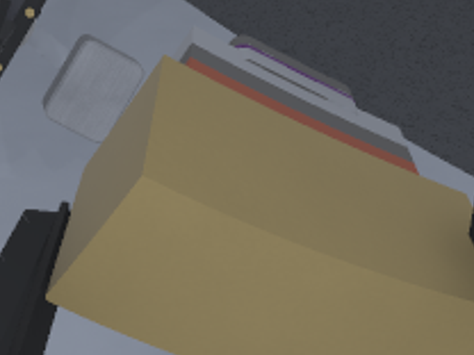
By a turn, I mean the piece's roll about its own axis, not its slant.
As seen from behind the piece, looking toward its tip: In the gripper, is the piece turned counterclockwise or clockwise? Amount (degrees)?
clockwise, 31.4°

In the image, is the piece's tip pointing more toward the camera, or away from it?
away

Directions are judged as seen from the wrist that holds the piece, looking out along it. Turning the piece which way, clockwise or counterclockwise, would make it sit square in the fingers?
counterclockwise

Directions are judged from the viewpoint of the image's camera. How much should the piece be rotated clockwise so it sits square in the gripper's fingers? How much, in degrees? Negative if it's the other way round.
-31.4
